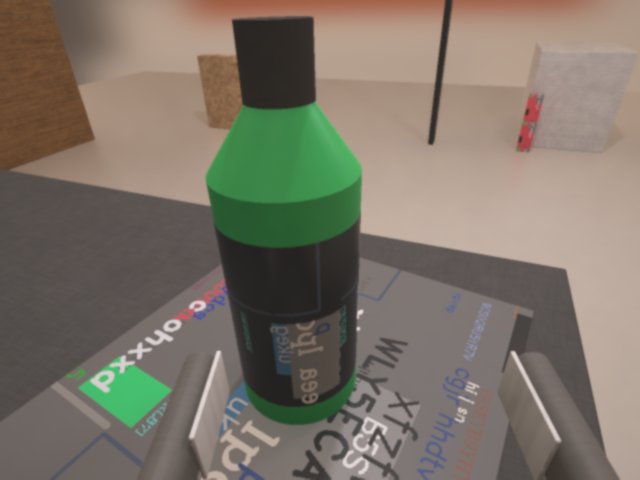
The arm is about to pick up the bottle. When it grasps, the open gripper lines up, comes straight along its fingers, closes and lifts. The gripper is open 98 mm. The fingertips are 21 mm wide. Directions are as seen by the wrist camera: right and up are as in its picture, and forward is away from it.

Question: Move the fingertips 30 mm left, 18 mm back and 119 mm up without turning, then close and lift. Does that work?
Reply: No

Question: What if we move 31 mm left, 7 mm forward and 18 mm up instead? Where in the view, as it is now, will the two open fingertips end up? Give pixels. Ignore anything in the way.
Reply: [147, 316] and [409, 315]

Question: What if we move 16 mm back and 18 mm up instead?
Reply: [213, 332] and [527, 332]
